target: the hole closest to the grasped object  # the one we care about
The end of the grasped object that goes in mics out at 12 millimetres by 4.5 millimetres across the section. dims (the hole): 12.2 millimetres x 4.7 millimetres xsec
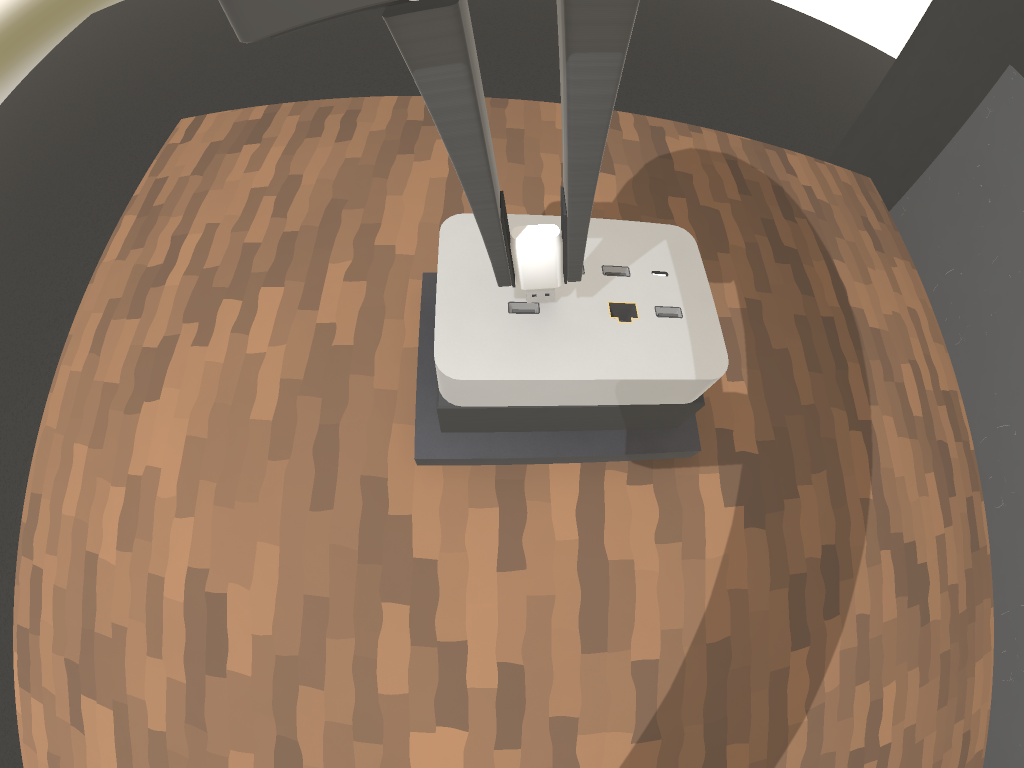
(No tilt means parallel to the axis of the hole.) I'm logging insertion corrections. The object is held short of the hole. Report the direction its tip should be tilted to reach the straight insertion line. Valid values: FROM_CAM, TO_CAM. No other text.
TO_CAM
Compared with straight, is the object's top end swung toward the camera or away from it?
The top end is swung toward the camera.
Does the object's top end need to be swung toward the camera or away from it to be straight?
The top end needs to be swung away from the camera.
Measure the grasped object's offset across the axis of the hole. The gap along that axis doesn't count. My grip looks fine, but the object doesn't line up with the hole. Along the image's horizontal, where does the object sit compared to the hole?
To the right of it.
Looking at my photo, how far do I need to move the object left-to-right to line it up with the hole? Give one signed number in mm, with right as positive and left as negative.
-6.1 mm
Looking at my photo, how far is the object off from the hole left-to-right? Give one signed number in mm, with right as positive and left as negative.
+6.1 mm
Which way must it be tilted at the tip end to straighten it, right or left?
left
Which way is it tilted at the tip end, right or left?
right
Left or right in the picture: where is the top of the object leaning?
Left
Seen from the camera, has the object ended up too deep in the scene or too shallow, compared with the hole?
Too deep
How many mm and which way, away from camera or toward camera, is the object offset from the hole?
6.0 mm away from the camera.
